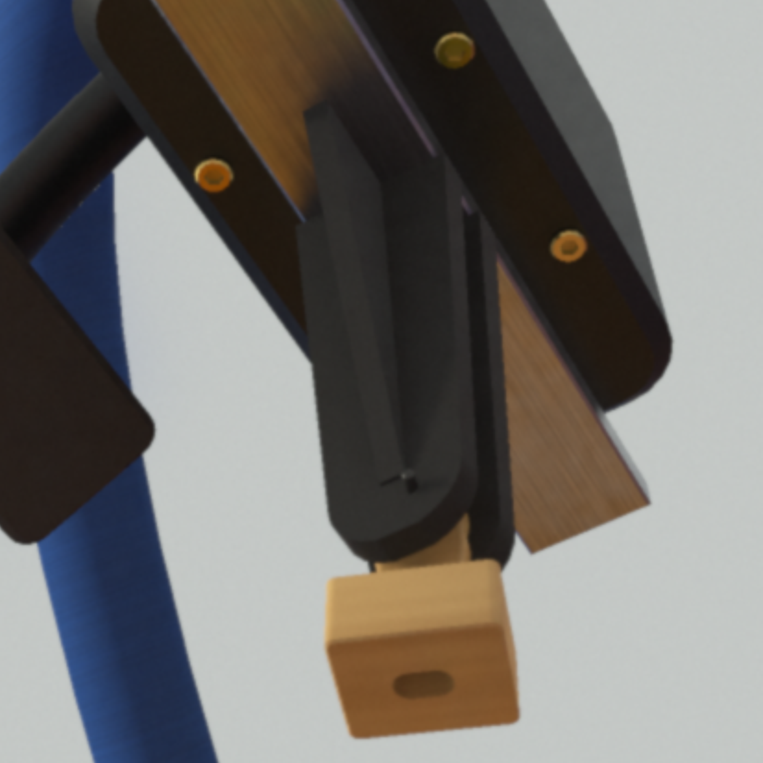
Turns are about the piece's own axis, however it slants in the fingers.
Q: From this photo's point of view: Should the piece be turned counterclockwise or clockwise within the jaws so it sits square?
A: Counterclockwise
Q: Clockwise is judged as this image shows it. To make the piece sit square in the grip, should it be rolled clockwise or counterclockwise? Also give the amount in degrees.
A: 19 degrees counterclockwise
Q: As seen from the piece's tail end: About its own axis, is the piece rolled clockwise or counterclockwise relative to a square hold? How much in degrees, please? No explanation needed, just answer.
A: 19 degrees counterclockwise
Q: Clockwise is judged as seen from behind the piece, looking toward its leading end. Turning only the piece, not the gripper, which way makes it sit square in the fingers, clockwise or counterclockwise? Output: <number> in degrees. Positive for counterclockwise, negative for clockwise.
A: -19
